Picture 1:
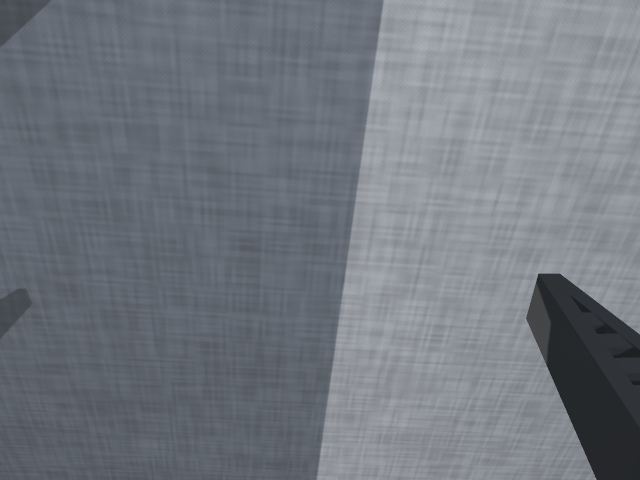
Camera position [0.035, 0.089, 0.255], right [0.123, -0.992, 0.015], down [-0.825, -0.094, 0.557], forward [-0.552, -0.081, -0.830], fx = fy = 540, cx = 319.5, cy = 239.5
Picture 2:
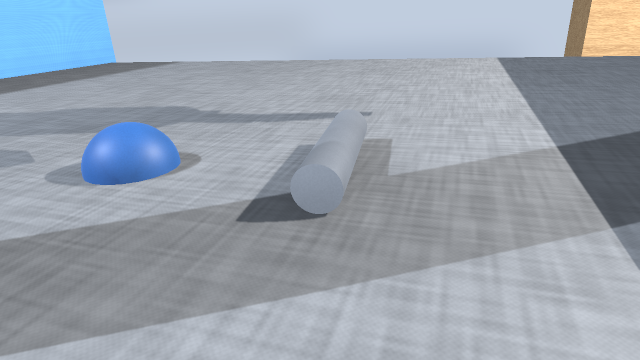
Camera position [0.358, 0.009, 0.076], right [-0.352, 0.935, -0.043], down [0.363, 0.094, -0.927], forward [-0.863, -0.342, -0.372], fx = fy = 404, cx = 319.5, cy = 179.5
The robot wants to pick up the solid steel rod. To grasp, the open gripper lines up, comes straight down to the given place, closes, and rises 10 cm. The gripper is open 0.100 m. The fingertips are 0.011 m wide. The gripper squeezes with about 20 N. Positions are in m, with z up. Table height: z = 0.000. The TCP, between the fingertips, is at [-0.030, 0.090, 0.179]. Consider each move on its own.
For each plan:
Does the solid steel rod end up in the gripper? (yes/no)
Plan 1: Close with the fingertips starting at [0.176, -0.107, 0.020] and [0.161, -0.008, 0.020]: no
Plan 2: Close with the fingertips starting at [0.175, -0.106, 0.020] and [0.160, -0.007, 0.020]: no
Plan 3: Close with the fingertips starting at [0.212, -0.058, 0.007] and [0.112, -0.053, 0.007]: no
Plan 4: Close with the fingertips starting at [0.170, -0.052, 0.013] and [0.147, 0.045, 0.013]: no
